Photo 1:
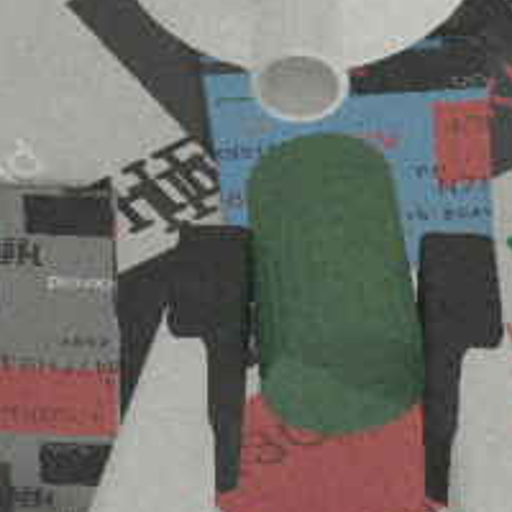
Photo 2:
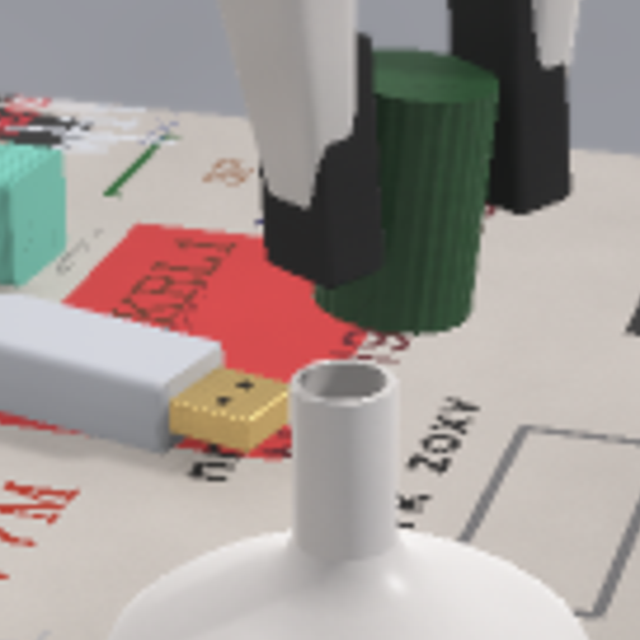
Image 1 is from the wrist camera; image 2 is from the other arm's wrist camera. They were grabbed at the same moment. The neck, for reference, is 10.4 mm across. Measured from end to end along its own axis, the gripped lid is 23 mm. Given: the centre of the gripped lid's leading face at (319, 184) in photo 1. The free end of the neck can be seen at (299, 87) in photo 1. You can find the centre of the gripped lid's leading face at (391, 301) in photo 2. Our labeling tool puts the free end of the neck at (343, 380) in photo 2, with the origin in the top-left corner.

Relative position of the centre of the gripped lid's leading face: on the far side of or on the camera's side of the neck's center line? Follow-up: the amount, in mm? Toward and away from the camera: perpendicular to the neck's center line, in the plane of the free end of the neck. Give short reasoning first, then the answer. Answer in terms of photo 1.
Photo 1: leading end at (319, 184), neck at (299, 87)
Photo 2: leading end at (391, 301), neck at (343, 380)
Let g be the gap along the axis, d the offset away from photo 1's camera, and s the offset to the right in photo 1
s ≈ 2.0 mm
In photo 1 it looks 9.7 mm out along the axis: 0.67 g + 0.74 d - 0.01 s = 9.7
In photo 2 it looks 7.4 mm out along the axis: 0.9 g - 0.33 d + 0.28 s = 7.4
Solving: g = 9.3 mm, d = 4.7 mm
Answer: Far side, 4.7 mm
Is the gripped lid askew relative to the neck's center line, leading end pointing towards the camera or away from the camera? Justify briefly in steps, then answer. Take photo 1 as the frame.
If it were straight, the gripped lid would be seen about 46° from end-on
It's seen about 49° from end-on
Its back end leans 49 - 46 = 3° away from the camera, so its leading end points towards the camera
Answer: Towards
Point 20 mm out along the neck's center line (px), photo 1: (298, 232)
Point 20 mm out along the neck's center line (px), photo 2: (341, 187)
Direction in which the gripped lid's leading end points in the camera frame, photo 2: [-0.09, 0.96, 0.28]
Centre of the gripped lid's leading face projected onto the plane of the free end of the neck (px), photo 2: (392, 391)
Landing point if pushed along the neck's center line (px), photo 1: (318, 120)
